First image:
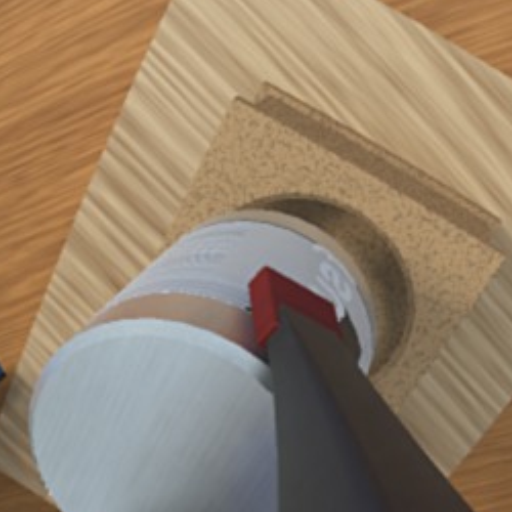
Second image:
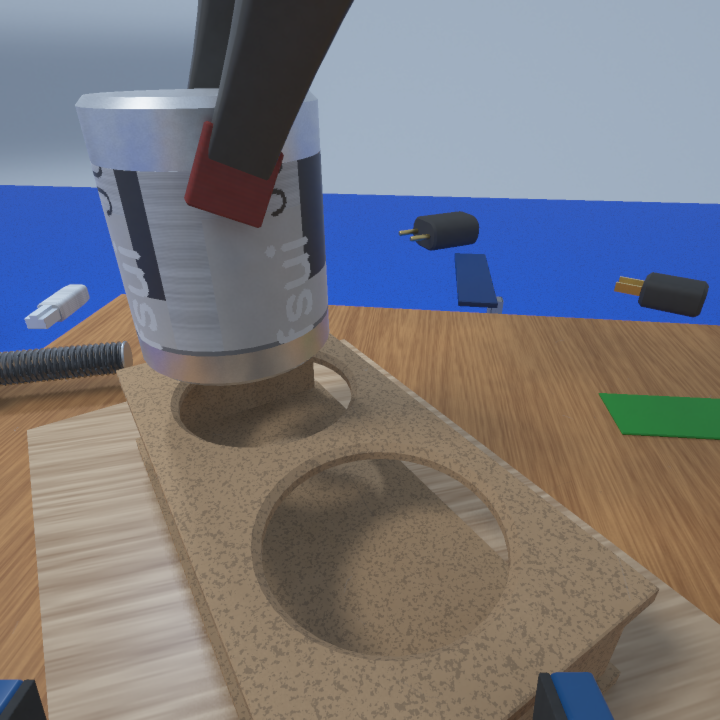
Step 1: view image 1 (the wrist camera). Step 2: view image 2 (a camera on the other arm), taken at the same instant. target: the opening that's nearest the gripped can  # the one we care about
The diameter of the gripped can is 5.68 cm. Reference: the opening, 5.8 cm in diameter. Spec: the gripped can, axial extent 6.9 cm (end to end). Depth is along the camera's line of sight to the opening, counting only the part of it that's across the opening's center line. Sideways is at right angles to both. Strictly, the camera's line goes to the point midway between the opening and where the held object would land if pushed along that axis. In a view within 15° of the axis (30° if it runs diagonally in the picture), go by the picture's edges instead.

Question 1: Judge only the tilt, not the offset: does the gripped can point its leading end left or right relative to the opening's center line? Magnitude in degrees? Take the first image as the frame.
Right, 1 deg
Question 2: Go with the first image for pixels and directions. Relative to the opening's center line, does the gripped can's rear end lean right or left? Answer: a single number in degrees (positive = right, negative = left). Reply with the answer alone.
-1
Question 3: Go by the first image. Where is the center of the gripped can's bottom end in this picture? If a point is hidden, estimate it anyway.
(263, 318)
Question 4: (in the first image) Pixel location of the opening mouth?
(300, 304)
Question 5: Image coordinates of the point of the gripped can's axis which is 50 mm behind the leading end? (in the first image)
(199, 419)
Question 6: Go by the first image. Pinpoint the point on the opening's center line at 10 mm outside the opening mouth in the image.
(293, 318)
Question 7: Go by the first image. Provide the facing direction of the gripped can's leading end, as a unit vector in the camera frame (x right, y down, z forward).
[0.27, -0.42, 0.87]
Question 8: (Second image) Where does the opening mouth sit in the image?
(266, 388)
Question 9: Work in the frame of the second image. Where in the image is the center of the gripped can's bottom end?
(239, 339)
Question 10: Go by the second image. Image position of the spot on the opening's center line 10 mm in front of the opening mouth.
(263, 362)
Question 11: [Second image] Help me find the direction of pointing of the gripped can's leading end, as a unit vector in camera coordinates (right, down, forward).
[0.01, 0.86, 0.51]
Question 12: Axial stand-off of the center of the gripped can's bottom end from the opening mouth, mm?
20.1 mm
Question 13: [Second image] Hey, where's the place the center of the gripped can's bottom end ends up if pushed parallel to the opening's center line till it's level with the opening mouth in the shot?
(246, 392)
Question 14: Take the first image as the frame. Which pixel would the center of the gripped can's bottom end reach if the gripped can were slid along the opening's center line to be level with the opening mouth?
(281, 288)
